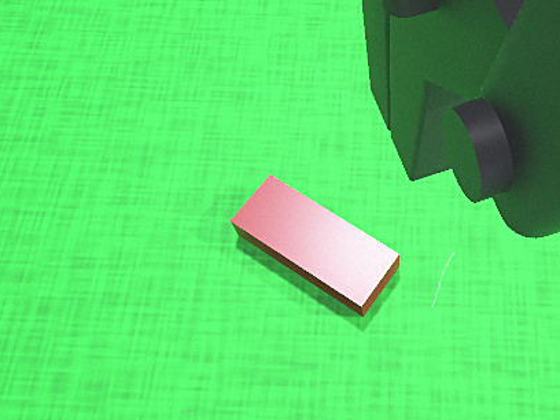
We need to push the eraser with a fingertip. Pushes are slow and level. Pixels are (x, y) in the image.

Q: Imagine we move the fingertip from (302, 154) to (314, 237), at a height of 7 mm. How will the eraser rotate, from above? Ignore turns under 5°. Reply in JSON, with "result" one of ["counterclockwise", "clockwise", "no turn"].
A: {"result": "counterclockwise"}
